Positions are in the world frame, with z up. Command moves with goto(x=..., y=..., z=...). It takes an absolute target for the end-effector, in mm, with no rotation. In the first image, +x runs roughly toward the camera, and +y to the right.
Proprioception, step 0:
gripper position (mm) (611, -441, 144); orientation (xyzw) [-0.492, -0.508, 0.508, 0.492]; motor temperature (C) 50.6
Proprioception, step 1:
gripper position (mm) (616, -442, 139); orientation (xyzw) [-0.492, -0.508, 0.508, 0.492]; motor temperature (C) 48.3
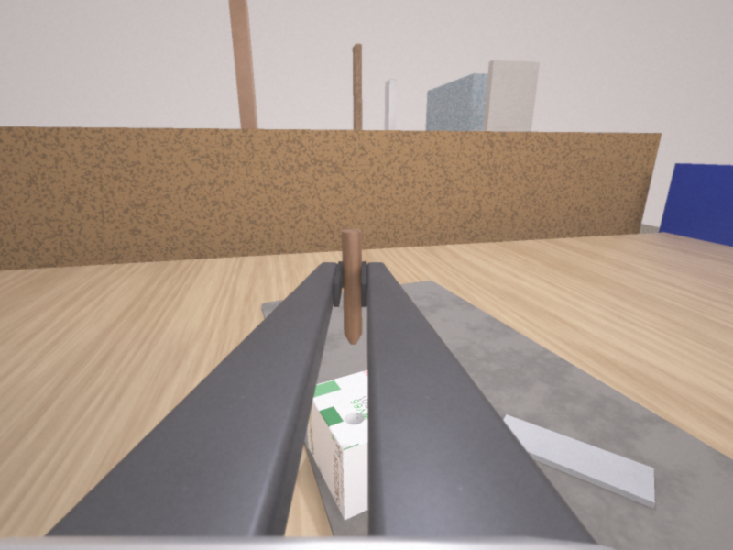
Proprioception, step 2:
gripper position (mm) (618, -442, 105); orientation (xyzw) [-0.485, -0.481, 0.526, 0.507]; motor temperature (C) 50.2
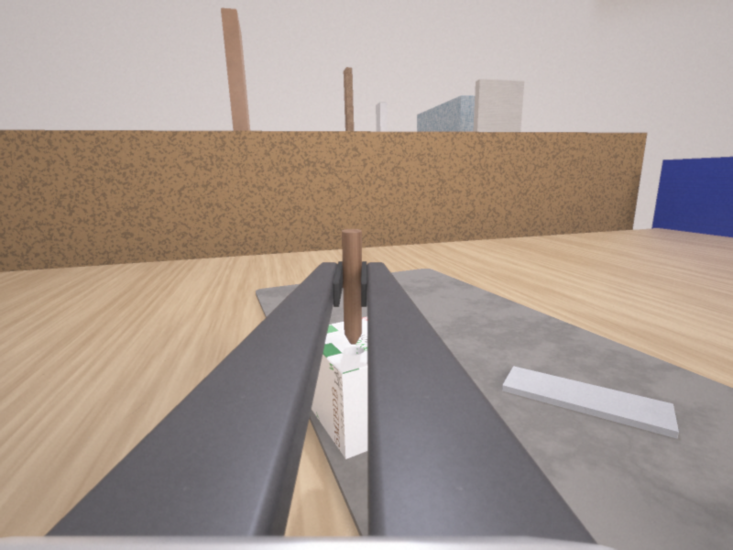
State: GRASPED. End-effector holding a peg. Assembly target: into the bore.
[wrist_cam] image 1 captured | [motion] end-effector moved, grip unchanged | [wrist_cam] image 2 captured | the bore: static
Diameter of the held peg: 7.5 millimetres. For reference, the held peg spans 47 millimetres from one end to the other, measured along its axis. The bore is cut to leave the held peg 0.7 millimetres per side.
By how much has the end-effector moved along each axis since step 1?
(2, 0, -34)
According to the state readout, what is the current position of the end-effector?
(618, -442, 105)
